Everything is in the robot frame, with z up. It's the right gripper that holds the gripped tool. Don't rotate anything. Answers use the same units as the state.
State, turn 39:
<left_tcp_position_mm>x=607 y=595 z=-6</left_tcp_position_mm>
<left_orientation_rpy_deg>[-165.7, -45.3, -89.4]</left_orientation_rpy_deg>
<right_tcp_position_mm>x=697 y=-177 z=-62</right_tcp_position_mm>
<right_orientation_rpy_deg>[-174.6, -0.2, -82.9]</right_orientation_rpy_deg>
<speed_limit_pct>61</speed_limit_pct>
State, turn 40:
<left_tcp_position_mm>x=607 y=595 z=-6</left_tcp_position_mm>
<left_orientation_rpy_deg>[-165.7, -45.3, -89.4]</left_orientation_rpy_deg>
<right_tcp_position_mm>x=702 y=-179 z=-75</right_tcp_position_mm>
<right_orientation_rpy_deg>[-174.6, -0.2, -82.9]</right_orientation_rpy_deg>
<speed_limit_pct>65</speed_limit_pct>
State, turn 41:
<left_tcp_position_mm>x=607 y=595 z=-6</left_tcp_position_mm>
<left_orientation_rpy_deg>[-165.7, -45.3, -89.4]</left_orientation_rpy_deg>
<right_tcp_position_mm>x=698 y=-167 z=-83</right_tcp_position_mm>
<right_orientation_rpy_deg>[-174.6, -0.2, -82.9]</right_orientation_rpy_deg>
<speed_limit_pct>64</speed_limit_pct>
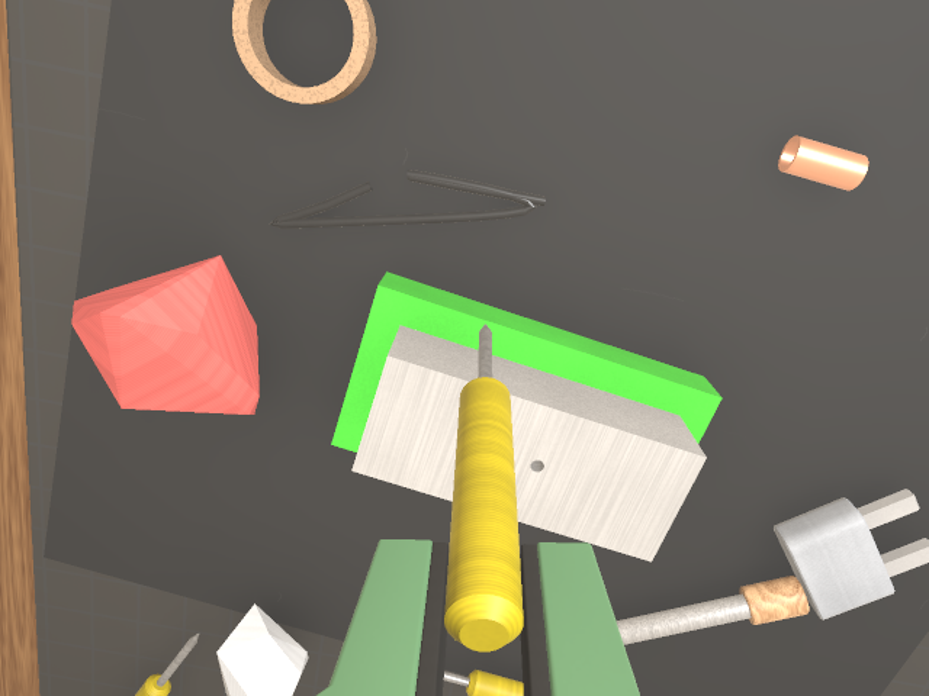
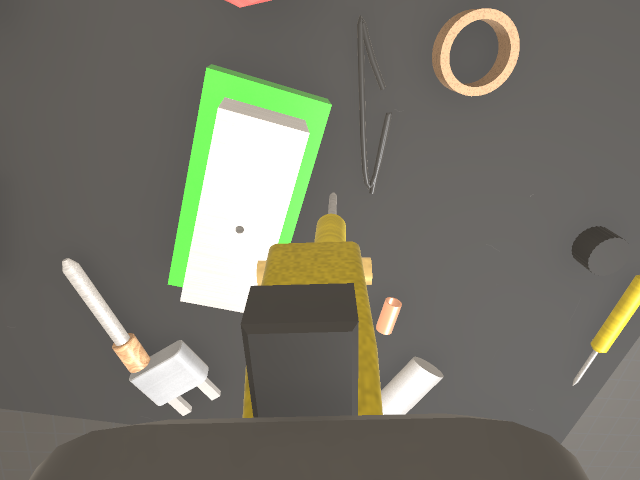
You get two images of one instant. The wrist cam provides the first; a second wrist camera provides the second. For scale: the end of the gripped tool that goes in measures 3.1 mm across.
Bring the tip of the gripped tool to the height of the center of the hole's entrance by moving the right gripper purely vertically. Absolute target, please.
x=698 y=-167 z=-84
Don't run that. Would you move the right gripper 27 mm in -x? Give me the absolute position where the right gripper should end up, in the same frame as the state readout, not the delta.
x=671 y=-167 z=-83
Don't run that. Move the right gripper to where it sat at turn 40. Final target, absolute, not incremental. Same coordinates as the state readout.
x=702 y=-179 z=-75
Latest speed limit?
64%
